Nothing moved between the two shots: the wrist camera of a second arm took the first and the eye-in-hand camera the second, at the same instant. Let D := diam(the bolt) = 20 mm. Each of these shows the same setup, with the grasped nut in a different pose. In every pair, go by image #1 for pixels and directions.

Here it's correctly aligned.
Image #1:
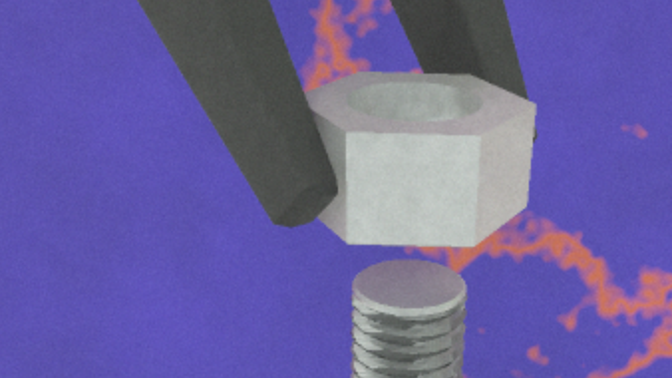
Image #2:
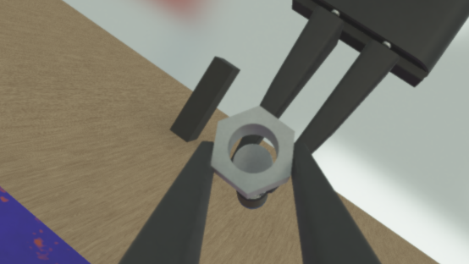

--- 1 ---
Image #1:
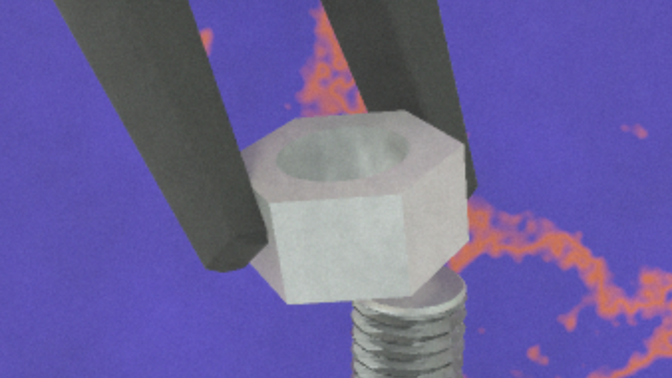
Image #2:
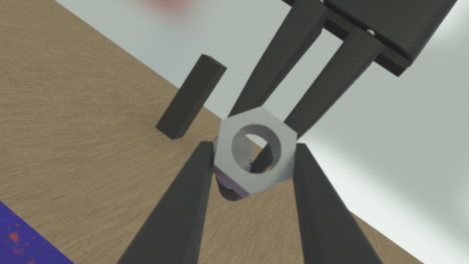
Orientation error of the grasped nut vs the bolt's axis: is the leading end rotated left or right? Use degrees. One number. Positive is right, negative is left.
6

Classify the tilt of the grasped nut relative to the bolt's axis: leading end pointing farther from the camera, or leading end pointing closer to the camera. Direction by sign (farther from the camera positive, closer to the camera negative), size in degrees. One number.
4
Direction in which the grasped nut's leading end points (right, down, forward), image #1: [0.08, 0.84, 0.54]

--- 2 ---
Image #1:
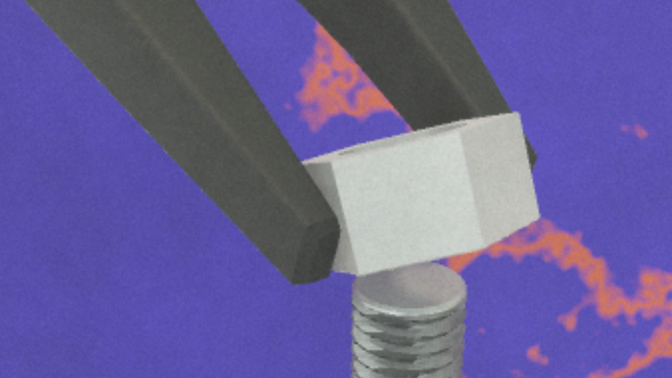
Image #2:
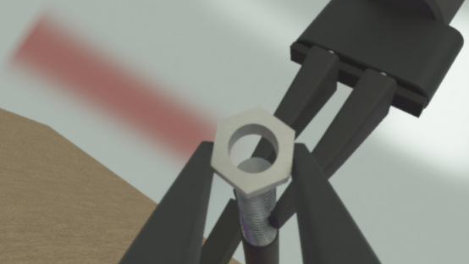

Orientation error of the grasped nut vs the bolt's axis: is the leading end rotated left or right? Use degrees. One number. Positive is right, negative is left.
15

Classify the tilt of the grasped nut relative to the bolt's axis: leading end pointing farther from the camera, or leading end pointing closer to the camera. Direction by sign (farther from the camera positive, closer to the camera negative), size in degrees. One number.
-15
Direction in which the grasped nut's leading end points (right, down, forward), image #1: [0.23, 0.95, 0.23]

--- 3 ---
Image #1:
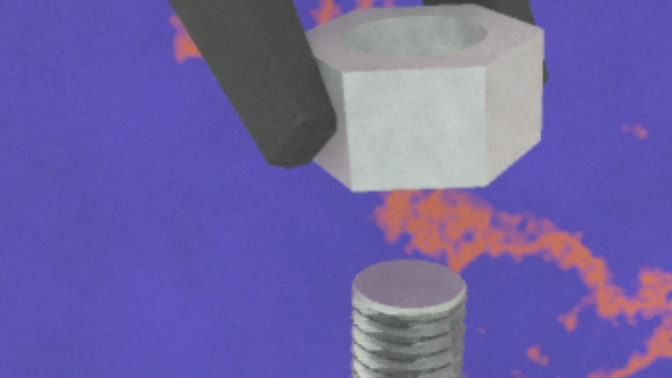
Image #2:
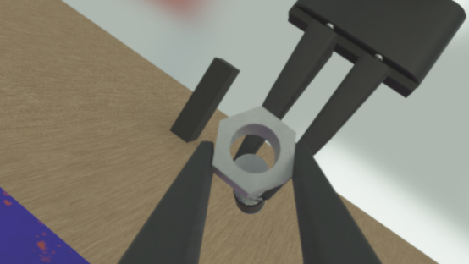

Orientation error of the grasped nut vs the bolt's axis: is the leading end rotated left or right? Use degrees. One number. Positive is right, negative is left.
4

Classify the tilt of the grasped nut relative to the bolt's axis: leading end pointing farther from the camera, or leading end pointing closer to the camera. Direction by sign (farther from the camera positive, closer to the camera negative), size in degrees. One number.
3
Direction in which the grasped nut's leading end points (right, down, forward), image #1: [0.04, 0.85, 0.53]
